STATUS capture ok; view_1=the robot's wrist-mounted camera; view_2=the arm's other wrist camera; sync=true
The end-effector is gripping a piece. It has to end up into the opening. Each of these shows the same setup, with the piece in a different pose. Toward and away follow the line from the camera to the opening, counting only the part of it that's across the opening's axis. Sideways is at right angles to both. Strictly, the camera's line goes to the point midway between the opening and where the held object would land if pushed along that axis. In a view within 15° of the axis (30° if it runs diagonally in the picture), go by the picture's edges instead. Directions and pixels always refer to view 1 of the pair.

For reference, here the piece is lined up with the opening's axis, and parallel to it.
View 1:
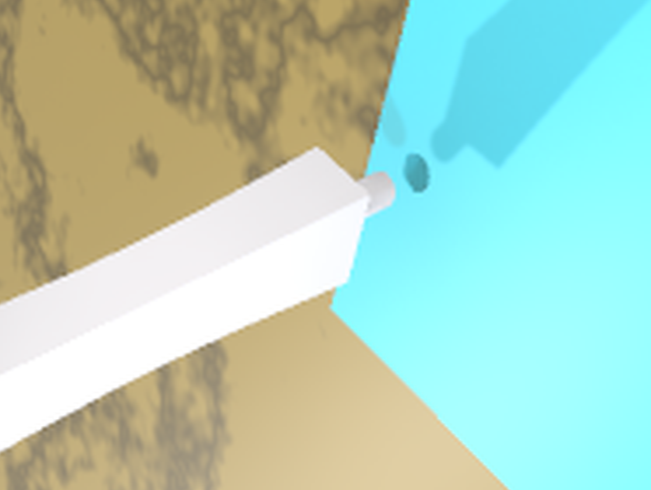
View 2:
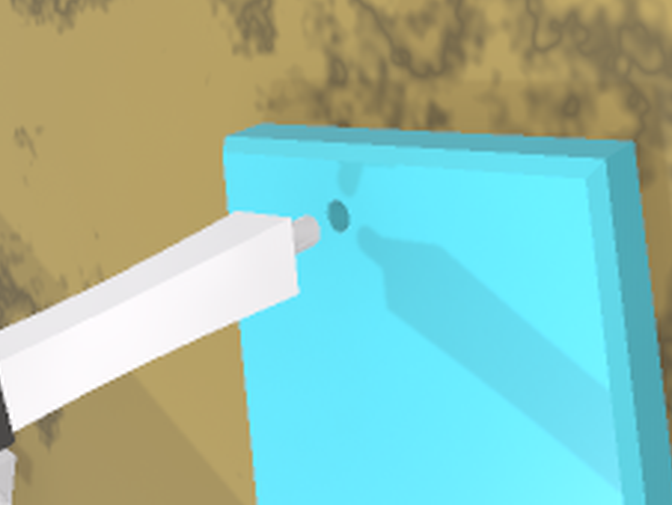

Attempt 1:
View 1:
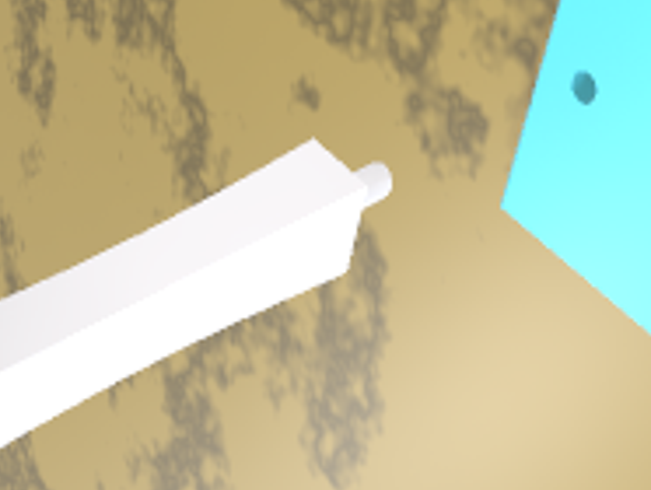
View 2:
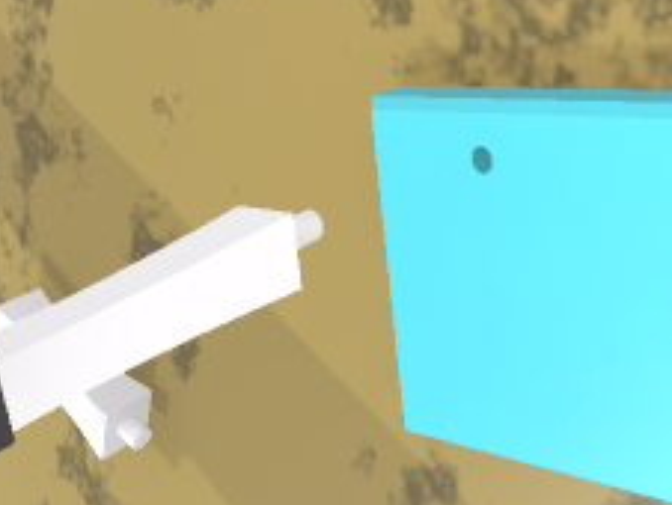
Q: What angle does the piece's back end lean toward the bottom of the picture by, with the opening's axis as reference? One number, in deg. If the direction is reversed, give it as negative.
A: 1
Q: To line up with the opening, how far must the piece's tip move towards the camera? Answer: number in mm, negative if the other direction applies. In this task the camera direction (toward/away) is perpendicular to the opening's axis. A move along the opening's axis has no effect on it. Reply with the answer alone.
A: 2.6
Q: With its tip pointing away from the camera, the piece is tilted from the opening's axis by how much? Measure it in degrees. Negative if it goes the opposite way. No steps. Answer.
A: 0
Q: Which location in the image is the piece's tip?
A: x=380, y=179

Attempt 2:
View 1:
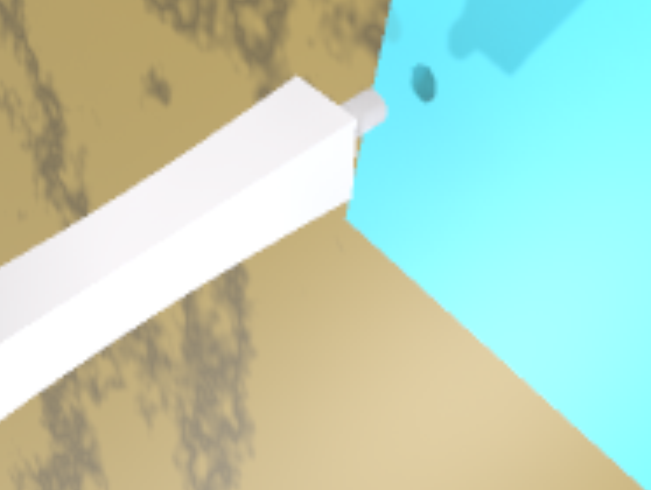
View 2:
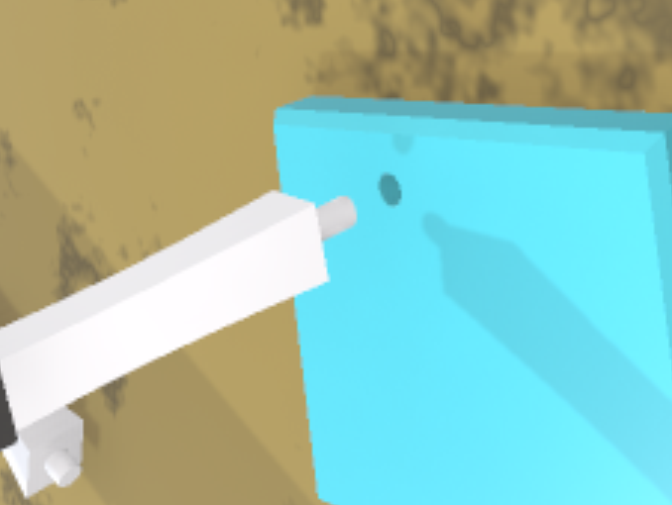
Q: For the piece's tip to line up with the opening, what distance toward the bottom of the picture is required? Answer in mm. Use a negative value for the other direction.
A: 0.0
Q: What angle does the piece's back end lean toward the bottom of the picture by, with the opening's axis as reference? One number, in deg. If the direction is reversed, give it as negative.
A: 8
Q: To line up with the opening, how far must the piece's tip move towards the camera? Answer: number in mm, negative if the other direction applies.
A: 0.0
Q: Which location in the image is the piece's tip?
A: x=375, y=104

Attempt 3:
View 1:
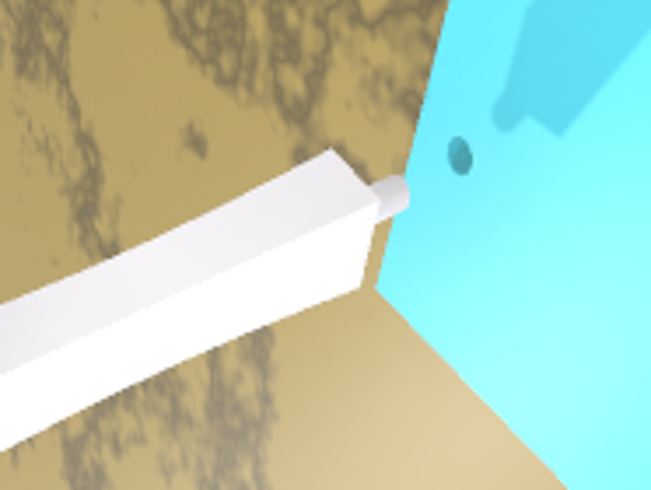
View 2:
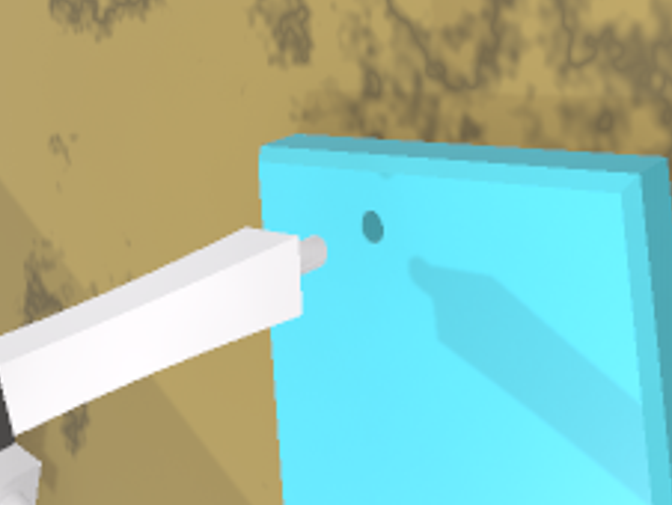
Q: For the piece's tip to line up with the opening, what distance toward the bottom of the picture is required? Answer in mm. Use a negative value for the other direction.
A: -0.8
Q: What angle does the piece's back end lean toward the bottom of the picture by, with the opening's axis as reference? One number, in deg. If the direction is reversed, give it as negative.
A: -1
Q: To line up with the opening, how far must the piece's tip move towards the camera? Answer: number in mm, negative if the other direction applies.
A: 0.8
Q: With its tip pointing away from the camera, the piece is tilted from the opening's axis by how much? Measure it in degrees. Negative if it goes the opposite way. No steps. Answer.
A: -2
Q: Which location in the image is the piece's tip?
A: x=399, y=192

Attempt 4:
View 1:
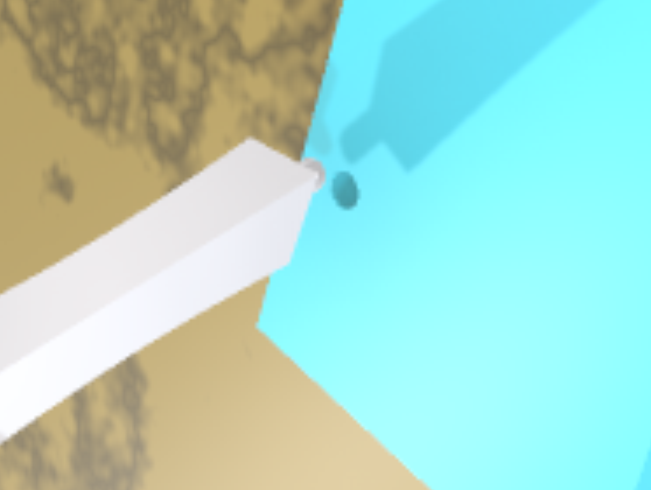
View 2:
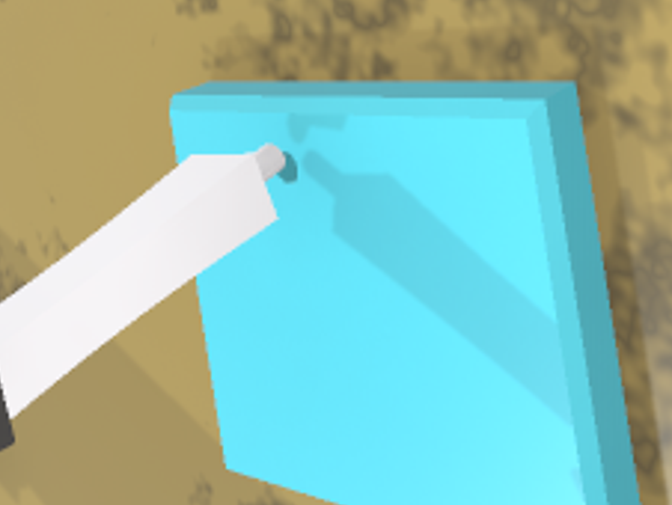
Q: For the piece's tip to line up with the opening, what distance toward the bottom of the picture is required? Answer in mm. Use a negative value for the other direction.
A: 3.3
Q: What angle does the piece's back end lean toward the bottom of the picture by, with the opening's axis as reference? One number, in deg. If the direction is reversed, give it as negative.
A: 6
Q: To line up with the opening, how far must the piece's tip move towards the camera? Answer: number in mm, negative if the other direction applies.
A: 0.5
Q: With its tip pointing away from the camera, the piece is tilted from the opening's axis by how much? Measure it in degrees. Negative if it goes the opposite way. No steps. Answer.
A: 11
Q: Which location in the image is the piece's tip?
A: x=311, y=174

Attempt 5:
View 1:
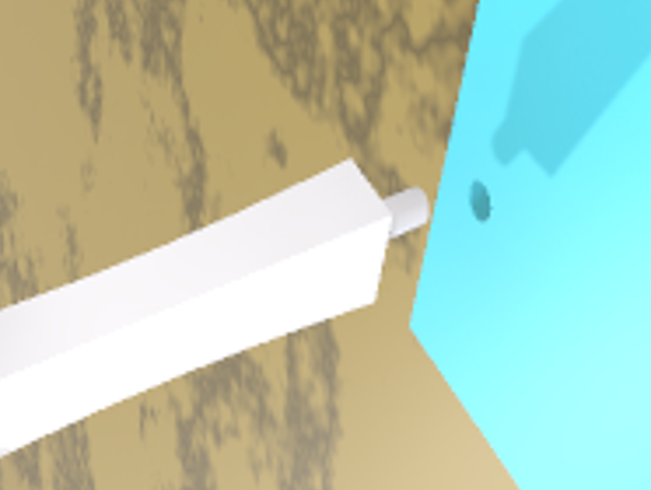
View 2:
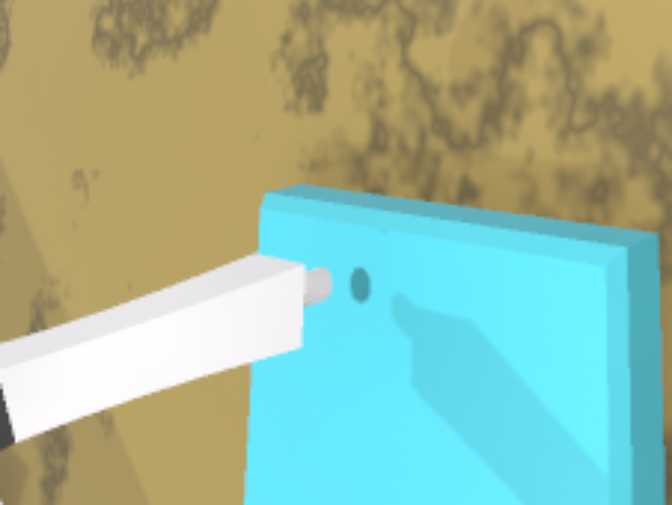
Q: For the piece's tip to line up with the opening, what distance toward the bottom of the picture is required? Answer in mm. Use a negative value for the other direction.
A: 2.2
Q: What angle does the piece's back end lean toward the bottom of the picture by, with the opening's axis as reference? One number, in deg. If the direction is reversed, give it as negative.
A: 0
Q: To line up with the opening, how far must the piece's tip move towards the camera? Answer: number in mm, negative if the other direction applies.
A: 0.9
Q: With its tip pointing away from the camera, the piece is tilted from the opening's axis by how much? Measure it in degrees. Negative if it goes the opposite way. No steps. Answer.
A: 0
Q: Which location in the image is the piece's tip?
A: x=419, y=205
